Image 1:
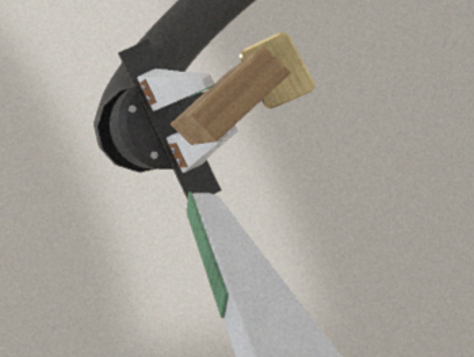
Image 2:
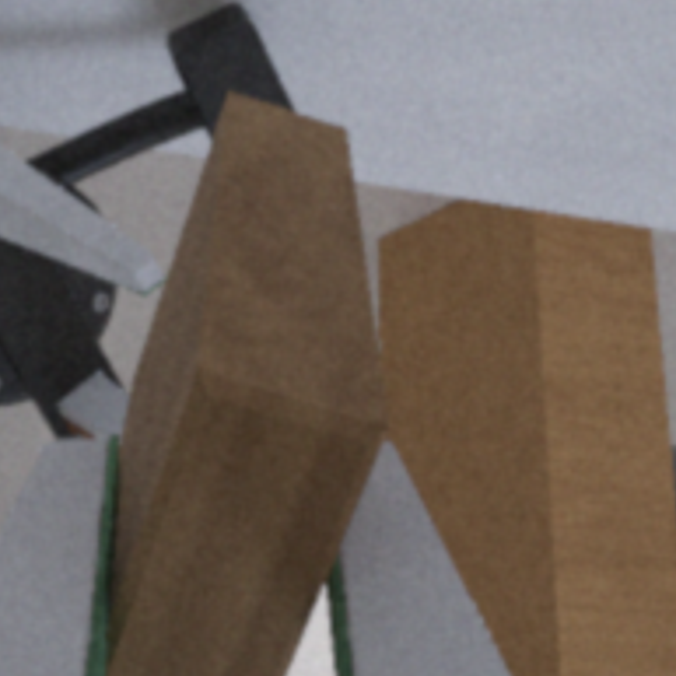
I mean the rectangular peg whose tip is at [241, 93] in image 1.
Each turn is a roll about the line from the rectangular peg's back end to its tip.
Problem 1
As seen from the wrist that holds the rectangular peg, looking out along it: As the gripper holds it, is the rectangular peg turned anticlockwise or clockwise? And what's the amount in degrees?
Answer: Clockwise, 18 degrees
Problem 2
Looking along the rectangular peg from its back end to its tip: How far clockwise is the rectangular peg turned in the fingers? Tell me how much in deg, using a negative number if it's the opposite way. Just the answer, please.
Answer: +18
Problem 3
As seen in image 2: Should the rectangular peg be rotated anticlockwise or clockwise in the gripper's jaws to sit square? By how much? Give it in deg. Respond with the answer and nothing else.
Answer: Anticlockwise, 18 degrees
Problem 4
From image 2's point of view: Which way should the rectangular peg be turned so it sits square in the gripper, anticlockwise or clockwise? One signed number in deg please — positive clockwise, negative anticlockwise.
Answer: -18
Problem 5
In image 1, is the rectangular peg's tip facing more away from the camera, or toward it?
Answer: Toward
